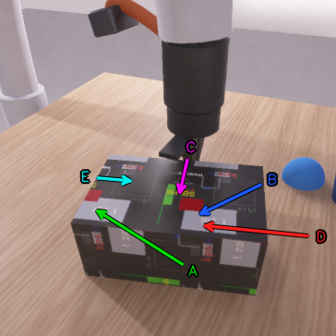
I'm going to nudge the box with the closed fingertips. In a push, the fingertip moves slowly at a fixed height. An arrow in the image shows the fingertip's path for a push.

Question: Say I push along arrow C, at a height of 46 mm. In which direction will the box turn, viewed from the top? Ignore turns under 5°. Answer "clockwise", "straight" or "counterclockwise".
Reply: straight
